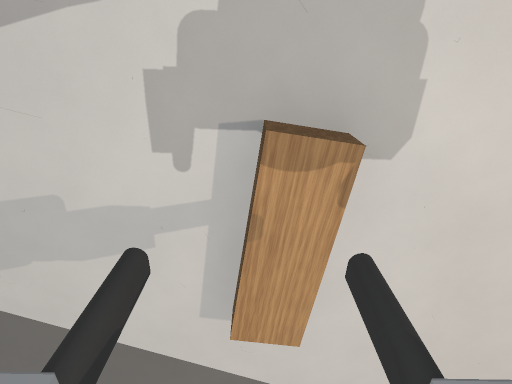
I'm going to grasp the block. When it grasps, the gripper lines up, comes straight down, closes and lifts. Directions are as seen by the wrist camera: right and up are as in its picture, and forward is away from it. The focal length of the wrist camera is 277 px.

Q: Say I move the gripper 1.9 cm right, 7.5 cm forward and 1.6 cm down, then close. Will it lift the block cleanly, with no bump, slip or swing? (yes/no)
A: yes
